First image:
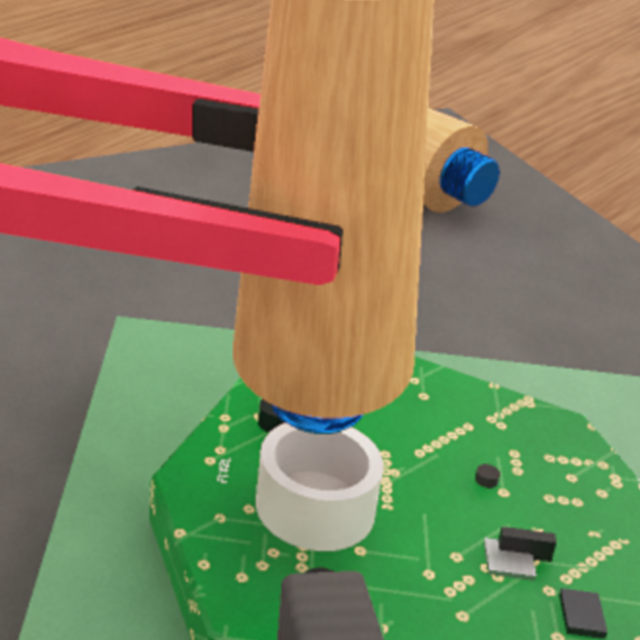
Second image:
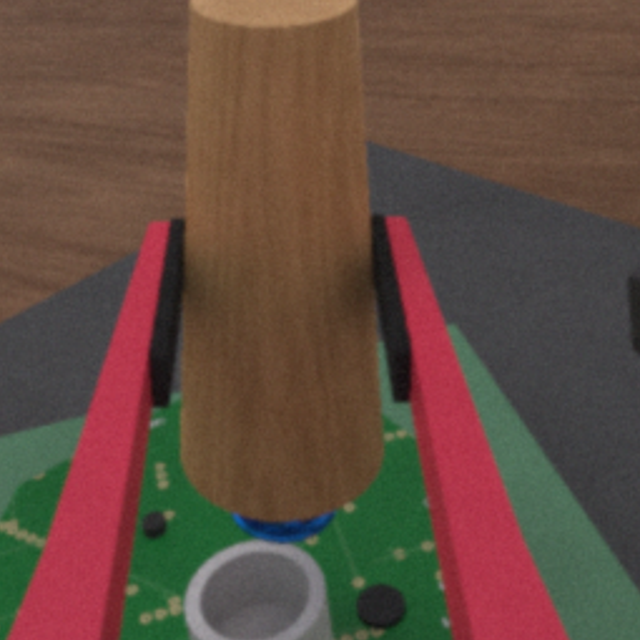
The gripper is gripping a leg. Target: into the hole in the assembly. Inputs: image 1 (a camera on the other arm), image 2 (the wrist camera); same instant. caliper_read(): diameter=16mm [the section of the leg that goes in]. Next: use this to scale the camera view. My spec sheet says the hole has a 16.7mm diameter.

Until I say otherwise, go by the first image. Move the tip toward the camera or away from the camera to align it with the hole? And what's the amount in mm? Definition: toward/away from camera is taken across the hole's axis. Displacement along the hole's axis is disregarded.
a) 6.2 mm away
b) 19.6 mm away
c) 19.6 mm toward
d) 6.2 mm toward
a

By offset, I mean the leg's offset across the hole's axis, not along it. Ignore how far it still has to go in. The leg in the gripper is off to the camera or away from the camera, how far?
To the camera, 6.2 mm.

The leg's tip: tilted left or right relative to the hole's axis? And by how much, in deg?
right, 2°

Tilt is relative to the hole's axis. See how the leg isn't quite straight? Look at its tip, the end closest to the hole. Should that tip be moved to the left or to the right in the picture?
Left

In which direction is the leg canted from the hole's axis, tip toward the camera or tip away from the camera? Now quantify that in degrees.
away, 6°
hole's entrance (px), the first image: (321, 457)
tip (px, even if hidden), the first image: (318, 402)
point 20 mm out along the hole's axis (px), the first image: (334, 365)
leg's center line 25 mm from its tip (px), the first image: (328, 283)
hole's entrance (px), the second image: (254, 594)
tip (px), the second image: (283, 504)
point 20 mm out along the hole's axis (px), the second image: (236, 486)
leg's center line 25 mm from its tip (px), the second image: (280, 358)
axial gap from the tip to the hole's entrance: 16.6 mm
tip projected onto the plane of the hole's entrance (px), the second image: (297, 594)
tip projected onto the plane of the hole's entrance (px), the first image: (307, 479)

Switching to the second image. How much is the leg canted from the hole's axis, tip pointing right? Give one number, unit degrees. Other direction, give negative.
-6

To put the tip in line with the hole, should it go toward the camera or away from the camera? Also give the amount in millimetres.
away, 1.7 mm

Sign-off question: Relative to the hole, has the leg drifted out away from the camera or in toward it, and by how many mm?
In toward the camera, 1.7 mm
